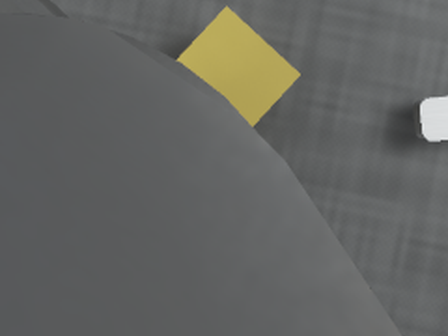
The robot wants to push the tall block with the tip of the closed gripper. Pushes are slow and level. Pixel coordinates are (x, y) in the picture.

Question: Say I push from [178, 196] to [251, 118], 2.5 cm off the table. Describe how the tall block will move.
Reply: It slides, and turns counterclockwise by about 25° (seen from above).
